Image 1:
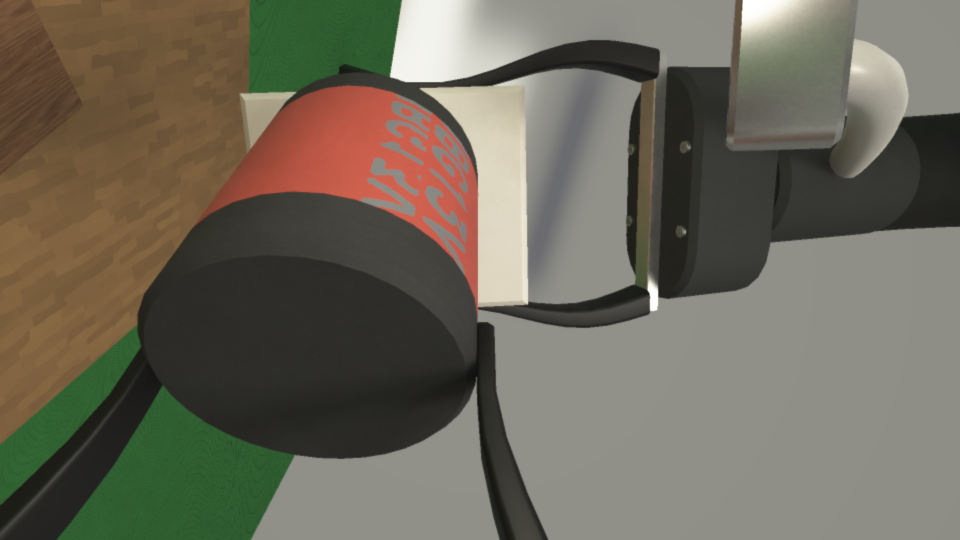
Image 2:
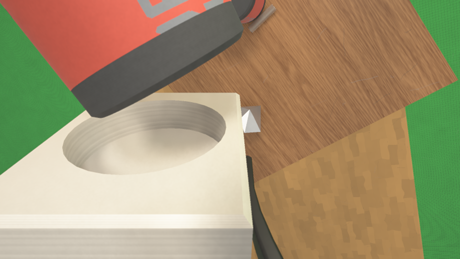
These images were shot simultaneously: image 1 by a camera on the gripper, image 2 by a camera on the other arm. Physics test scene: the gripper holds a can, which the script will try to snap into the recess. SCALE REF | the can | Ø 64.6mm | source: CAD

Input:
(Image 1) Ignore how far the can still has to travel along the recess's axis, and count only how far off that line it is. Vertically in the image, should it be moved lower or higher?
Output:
Lower
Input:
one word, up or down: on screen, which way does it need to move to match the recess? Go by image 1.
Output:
down
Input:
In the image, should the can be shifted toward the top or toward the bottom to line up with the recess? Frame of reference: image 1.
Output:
Toward the bottom
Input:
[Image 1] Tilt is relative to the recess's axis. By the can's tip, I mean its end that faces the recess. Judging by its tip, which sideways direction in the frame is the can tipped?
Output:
Right
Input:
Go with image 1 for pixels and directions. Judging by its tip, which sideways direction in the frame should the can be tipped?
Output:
Left
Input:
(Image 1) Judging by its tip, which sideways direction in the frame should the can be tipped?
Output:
Left
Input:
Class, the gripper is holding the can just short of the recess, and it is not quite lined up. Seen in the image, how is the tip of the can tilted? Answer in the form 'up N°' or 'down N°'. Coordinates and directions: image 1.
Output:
up 27.7°
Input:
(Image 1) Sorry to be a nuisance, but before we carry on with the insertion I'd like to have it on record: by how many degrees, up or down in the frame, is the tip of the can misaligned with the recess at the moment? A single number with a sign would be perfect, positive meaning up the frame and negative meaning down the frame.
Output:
+27.7°
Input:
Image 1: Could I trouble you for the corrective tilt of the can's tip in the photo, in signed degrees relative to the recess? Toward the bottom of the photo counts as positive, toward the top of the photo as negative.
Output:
+27.7°
